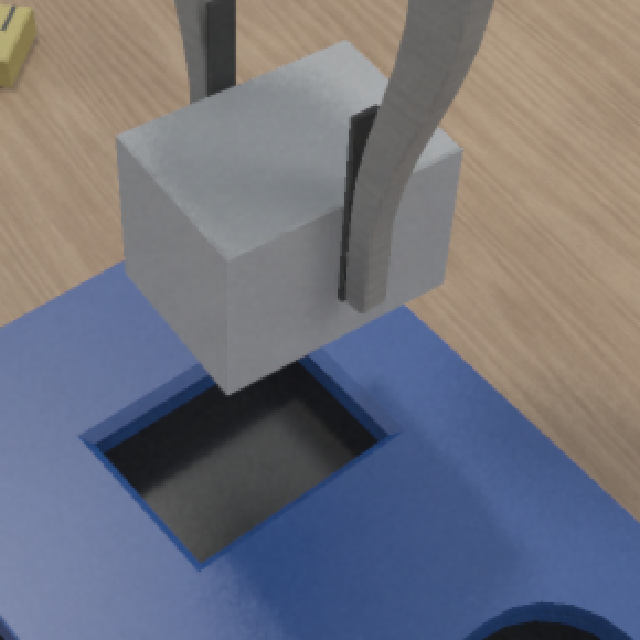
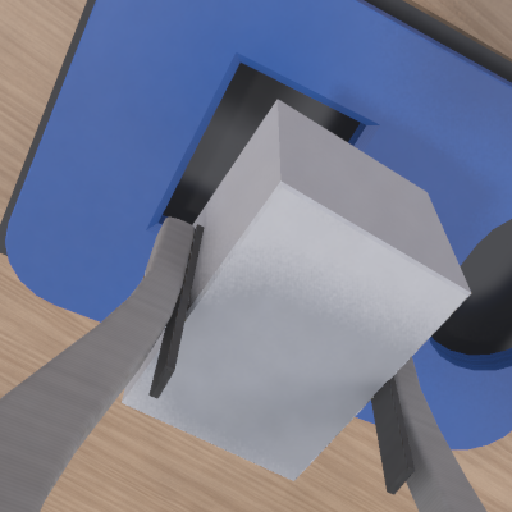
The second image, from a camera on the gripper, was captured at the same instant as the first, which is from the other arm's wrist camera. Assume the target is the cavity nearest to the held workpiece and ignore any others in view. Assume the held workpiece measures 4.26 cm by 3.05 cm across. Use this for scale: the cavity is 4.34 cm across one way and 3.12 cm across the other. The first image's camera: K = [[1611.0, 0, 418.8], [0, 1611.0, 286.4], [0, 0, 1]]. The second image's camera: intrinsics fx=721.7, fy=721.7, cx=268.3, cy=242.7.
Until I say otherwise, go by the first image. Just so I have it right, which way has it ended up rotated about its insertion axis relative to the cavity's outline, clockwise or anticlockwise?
Clockwise

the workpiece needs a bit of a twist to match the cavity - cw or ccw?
ccw

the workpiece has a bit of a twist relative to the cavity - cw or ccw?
cw

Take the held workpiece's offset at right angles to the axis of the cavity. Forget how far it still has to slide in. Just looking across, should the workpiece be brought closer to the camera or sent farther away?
closer

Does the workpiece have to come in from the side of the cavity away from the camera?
Yes

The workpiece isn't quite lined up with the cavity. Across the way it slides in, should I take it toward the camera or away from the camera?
toward

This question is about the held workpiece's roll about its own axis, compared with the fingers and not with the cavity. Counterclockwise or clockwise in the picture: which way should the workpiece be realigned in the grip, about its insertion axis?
counterclockwise

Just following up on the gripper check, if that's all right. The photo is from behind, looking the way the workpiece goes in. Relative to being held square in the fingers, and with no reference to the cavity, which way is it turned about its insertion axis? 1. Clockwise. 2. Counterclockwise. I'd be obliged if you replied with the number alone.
1

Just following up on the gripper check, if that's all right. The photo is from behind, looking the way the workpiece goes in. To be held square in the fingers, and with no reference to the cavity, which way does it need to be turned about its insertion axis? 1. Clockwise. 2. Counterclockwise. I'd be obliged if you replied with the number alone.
2

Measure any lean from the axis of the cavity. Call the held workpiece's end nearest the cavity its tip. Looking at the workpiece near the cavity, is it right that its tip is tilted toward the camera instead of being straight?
Yes

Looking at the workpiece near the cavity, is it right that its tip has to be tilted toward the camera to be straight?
No

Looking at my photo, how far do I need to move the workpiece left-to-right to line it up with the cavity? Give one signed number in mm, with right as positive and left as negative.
-5.4 mm
